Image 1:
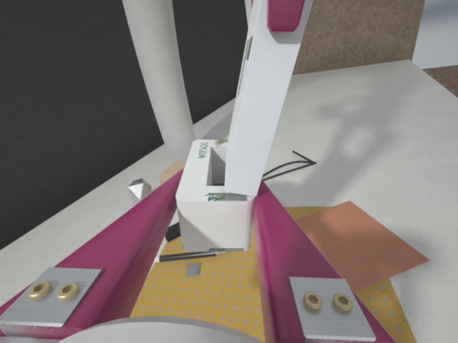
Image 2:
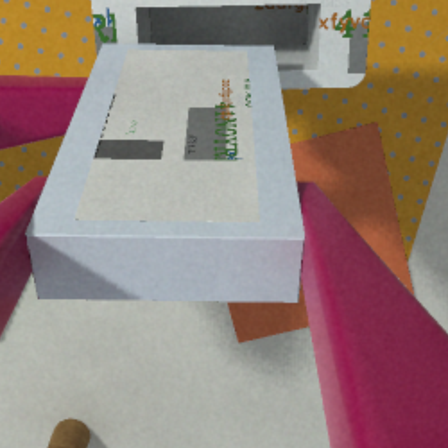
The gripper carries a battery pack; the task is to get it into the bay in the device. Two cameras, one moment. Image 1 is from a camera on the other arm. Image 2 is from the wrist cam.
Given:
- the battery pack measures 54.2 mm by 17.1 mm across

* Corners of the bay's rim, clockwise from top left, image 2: (135, 7), (320, 3), (318, 69), (140, 73)
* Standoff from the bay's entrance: 1.7 mm
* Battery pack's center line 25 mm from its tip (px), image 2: (184, 104)
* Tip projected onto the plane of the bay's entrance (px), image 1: (238, 172)
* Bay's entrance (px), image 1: (224, 163)
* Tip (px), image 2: (188, 69)
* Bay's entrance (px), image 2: (228, 39)
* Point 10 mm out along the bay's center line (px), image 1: (224, 149)
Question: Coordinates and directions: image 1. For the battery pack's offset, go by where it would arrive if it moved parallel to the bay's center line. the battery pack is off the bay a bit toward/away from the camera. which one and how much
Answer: toward, 12.6 mm
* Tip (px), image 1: (238, 170)
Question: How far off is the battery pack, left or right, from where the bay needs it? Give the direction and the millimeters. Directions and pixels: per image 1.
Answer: 9.8 mm right
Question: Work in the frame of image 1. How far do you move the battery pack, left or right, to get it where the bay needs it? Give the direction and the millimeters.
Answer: 9.8 mm left
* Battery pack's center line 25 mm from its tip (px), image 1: (247, 132)
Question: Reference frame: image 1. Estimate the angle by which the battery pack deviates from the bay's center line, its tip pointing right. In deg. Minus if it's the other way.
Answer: -9
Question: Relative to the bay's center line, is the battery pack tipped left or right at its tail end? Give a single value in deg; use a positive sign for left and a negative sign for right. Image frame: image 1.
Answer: -9
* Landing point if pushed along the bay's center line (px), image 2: (188, 68)
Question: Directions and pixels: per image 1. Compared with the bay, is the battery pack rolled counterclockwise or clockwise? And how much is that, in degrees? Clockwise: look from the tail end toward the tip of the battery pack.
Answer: 2° clockwise
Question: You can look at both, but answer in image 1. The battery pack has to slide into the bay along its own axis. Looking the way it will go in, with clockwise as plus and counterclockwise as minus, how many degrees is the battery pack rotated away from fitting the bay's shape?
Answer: +2°
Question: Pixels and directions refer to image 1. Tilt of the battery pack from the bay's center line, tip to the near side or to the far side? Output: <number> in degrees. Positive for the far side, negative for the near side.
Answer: -1
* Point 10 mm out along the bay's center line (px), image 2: (228, 46)
